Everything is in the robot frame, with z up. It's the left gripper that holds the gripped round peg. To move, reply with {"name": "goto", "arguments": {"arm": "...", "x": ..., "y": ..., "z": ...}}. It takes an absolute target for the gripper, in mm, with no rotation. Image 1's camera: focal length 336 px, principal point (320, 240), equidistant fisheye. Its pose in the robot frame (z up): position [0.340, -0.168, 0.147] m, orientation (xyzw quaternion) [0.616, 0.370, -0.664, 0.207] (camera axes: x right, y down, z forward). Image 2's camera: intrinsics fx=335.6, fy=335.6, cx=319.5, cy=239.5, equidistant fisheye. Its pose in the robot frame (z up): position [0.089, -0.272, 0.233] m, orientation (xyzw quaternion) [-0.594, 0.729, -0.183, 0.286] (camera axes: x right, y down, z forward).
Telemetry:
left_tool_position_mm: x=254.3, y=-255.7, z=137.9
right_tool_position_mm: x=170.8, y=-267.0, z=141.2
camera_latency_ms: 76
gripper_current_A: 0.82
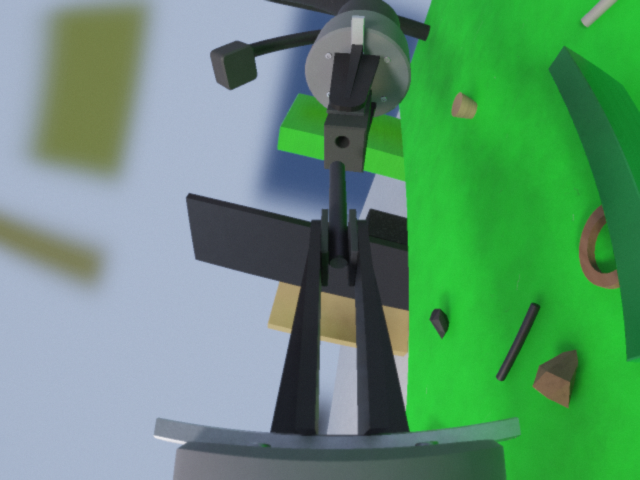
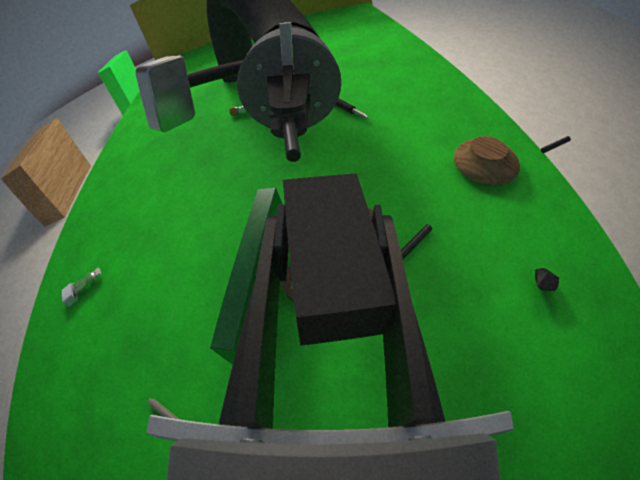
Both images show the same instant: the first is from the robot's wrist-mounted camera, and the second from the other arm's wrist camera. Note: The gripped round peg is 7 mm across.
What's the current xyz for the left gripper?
x=254.3, y=-255.7, z=137.9
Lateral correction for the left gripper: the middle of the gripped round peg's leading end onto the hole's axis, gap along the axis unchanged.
{"name": "goto", "arguments": {"arm": "left", "x": 254.3, "y": -259.2, "z": 138.3}}
